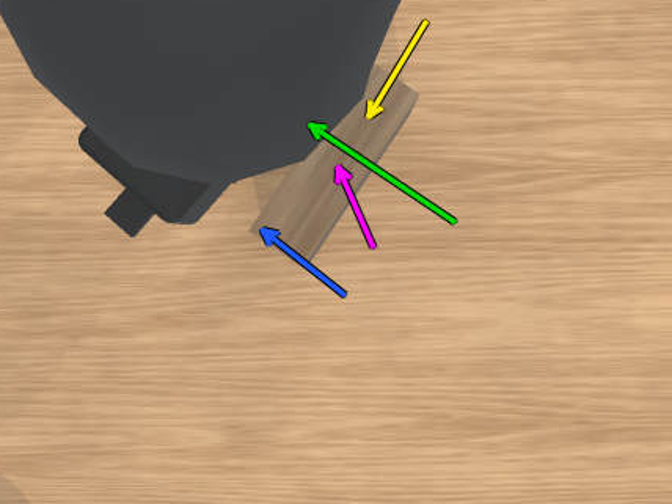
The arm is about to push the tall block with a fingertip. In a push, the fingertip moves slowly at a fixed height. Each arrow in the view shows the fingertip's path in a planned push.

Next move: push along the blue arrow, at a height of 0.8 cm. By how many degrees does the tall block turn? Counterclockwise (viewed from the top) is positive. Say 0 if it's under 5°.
-25
